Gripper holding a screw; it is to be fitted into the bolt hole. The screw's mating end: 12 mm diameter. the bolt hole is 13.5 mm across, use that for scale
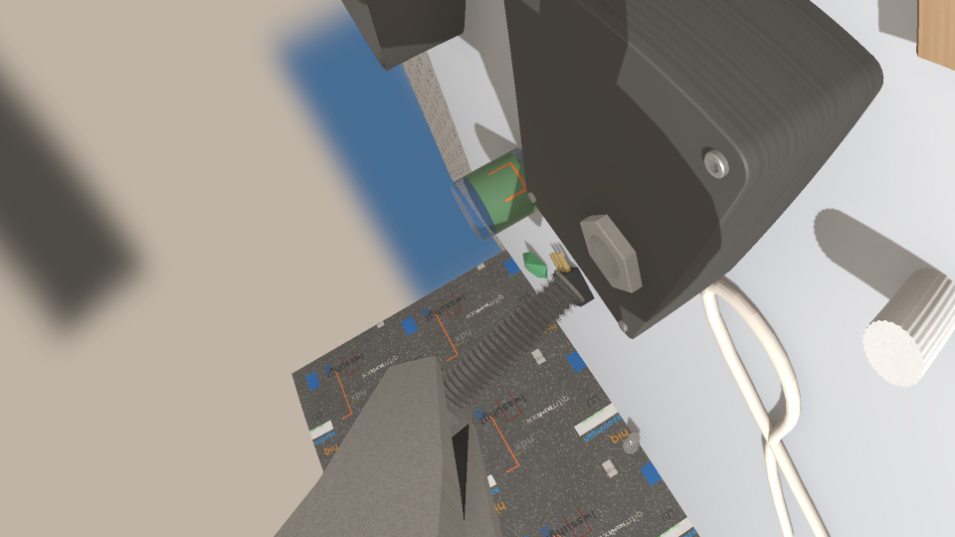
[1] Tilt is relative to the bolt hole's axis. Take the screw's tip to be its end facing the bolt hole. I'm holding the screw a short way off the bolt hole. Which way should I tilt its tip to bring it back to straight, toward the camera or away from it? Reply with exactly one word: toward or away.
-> away
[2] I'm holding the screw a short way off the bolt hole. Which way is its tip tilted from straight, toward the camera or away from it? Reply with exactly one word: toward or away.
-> toward
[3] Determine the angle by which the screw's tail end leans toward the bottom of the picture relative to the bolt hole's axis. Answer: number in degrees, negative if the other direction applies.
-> 12
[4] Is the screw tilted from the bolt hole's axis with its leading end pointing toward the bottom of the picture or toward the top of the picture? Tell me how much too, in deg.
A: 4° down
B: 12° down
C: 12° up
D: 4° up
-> C
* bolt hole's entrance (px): [604, 256]
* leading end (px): [570, 284]
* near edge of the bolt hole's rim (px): [611, 252]
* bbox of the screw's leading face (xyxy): [555, 268, 585, 300]
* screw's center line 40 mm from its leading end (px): [462, 384]
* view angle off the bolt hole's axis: 72°
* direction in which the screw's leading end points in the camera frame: [0.72, -0.69, -0.07]
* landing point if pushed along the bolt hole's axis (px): [604, 263]
